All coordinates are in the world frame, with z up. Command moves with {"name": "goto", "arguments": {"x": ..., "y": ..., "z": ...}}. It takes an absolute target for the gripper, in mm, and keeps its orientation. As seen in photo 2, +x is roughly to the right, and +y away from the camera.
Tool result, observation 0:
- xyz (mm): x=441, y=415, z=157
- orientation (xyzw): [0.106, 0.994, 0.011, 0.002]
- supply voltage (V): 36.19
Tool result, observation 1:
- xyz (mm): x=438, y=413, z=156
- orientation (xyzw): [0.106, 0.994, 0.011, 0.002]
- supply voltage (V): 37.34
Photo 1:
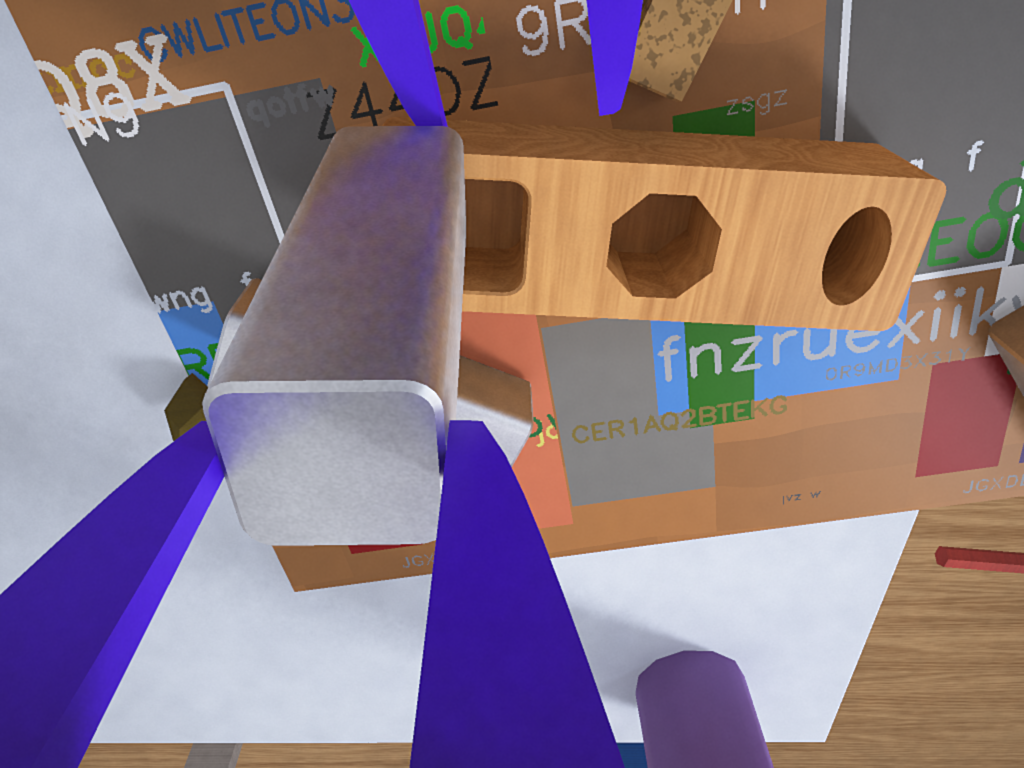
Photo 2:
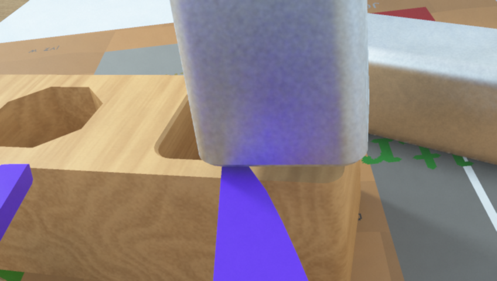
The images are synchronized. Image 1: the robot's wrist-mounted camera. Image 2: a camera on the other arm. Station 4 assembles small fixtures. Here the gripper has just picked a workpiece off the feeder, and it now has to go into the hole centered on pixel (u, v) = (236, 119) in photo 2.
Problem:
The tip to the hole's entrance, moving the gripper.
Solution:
{"name": "goto", "arguments": {"x": 425, "y": 435, "z": 147}}

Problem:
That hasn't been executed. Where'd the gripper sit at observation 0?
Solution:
x=441, y=415, z=157

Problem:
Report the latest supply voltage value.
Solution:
37.34 V

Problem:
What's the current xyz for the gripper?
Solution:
x=438, y=413, z=156
